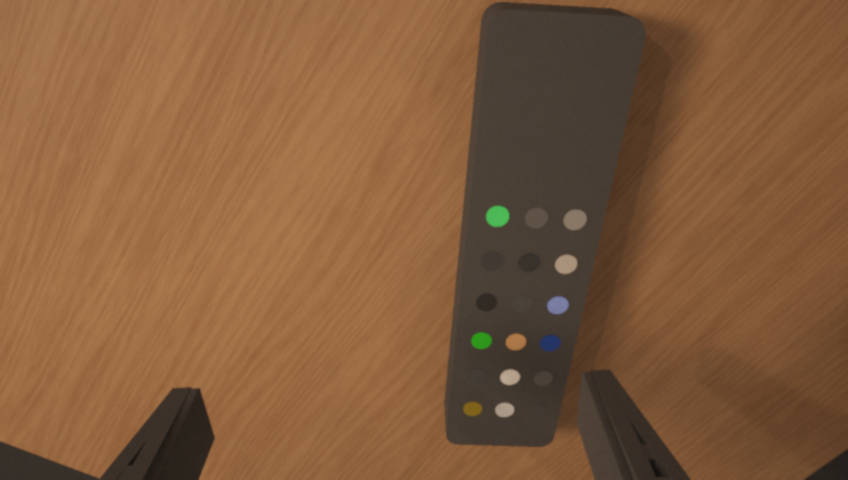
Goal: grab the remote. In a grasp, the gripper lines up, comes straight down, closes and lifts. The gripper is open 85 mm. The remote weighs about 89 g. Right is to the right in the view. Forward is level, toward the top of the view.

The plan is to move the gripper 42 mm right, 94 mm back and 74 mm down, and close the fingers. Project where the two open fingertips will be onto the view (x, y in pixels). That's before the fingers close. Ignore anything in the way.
[404, 444] and [606, 435]

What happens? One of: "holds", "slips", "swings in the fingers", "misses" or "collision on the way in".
misses

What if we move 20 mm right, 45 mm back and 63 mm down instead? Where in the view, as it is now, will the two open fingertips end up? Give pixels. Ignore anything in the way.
[339, 373] and [573, 364]

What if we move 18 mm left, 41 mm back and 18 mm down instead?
[190, 471] and [482, 459]
